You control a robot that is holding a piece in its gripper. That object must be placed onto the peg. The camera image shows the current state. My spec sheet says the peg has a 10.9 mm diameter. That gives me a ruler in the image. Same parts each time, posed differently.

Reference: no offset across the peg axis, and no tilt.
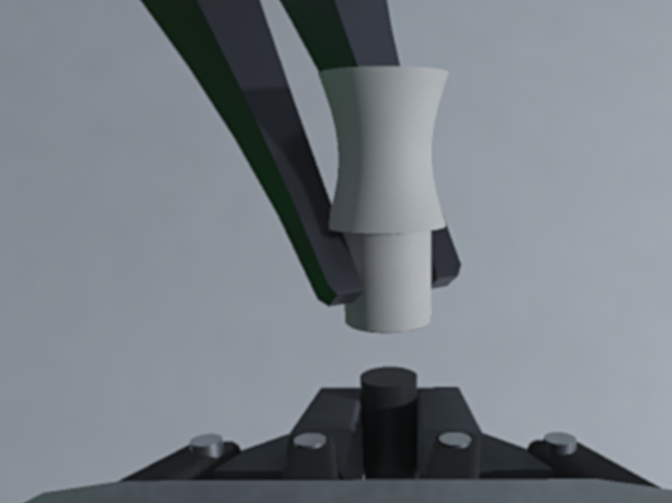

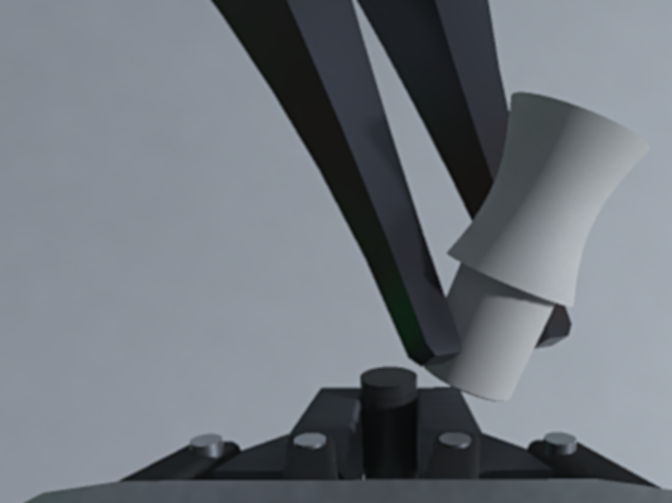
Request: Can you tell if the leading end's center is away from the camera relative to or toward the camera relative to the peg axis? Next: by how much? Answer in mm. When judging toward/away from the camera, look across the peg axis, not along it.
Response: toward, 17 mm

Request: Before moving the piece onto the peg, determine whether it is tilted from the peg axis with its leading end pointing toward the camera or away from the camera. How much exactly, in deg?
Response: toward, 4.1°
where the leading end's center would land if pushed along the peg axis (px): (463, 412)
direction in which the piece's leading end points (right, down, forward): [-0.37, 0.89, 0.28]

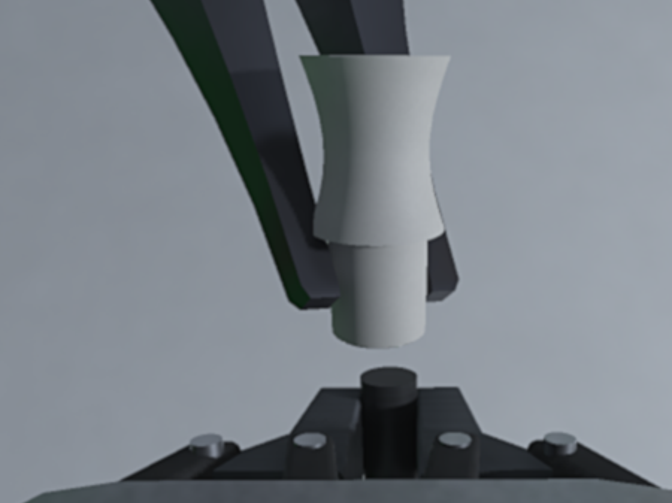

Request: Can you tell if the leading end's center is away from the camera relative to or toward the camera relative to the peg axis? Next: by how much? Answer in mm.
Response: toward, 9 mm

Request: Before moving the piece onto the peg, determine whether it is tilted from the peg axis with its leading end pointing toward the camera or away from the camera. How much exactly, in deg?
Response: away, 6.9°
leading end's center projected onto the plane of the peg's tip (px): (380, 395)
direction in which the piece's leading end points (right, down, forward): [0.00, 0.88, 0.47]

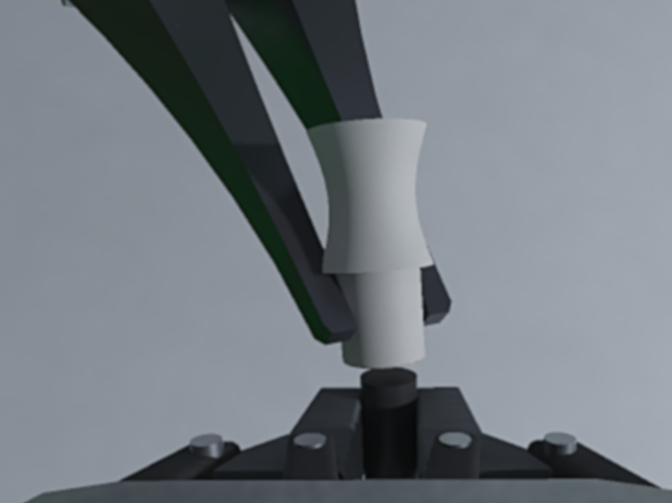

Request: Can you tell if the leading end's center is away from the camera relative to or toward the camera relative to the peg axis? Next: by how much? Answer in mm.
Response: away, 1 mm

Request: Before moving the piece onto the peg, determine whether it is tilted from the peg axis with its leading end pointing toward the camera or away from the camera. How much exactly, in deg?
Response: toward, 6.3°
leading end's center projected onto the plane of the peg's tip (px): (384, 373)
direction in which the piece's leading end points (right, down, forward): [0.07, 0.96, 0.26]
